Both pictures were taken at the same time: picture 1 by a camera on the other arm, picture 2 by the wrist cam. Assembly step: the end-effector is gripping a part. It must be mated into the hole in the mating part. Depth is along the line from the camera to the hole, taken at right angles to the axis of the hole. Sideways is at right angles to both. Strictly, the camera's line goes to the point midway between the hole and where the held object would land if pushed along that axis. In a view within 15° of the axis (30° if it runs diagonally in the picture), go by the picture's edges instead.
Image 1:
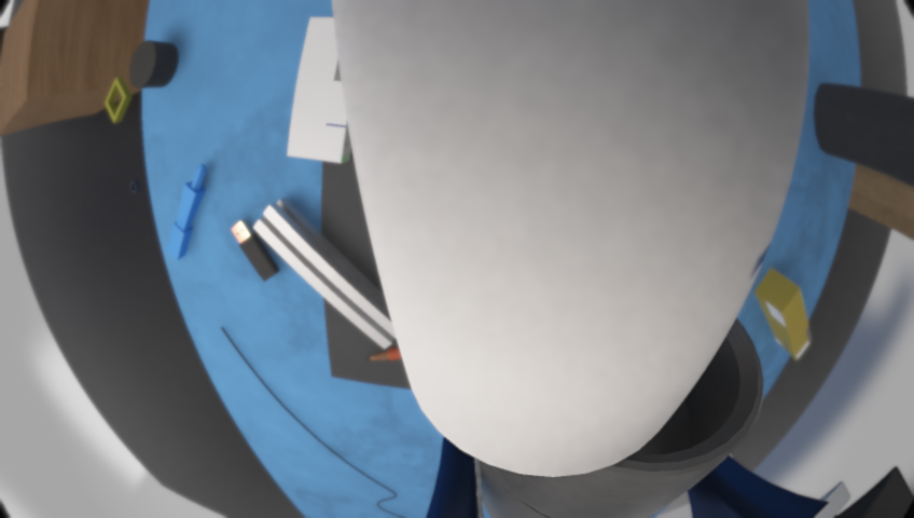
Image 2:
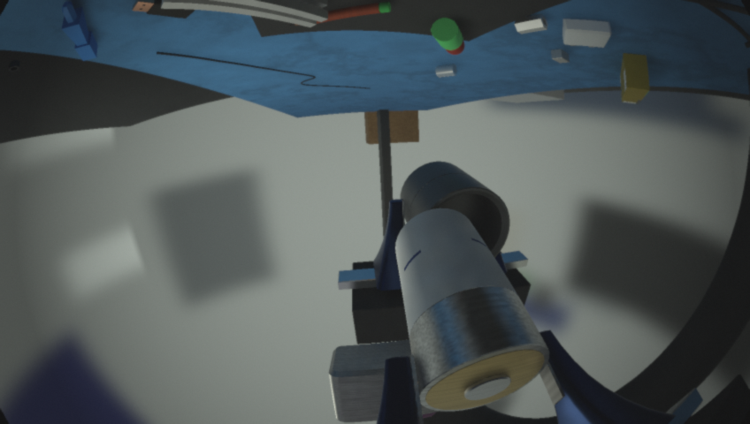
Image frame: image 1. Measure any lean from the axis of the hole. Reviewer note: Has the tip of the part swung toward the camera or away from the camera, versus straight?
The tip has swung 4° away from the camera.
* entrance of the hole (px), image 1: (637, 329)
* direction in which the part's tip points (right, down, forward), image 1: [0.07, 0.84, 0.55]
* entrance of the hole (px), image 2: (466, 235)
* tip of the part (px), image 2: (436, 244)
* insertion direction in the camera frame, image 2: [-0.07, -0.39, 0.92]
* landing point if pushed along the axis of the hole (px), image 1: (546, 350)
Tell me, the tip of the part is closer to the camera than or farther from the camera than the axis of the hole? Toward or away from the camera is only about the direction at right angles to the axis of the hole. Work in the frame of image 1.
closer
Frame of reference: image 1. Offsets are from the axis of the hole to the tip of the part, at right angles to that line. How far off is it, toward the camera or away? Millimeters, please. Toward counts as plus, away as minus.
+8.9 mm
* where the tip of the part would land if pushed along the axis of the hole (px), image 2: (435, 243)
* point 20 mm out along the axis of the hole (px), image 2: (486, 262)
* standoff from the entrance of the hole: 1.5 mm
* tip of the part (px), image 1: (548, 341)
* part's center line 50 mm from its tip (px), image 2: (475, 350)
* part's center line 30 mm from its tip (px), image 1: (572, 52)
